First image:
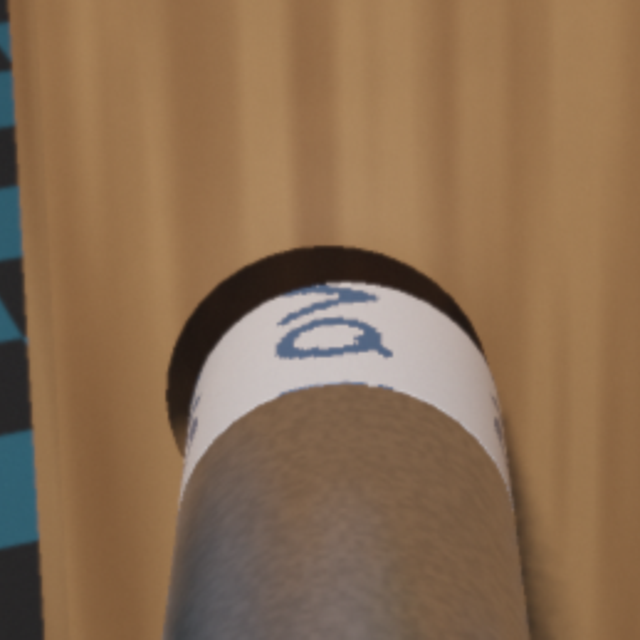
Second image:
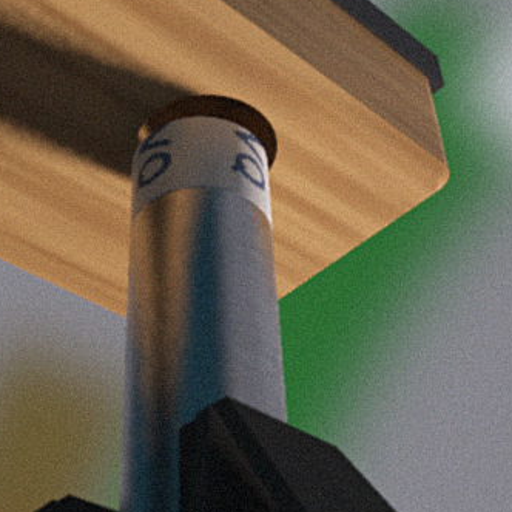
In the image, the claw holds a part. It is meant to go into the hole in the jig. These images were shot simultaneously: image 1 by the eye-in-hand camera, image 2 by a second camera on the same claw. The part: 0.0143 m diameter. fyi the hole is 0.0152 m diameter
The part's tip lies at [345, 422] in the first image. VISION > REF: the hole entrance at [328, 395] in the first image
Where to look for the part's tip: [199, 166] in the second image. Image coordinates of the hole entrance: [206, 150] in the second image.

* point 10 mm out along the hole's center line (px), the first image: [326, 505]
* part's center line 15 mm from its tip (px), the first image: [345, 602]
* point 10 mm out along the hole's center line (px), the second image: [208, 220]
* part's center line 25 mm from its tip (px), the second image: [203, 361]
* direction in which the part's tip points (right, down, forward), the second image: [0.00, -0.82, 0.57]
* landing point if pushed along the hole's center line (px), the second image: [199, 153]
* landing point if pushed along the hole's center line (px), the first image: [345, 402]
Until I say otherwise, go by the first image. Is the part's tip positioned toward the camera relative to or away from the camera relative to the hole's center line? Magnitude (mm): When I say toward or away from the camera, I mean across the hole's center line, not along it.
0 mm
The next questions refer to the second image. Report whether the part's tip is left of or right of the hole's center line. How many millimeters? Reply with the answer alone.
left, 1 mm
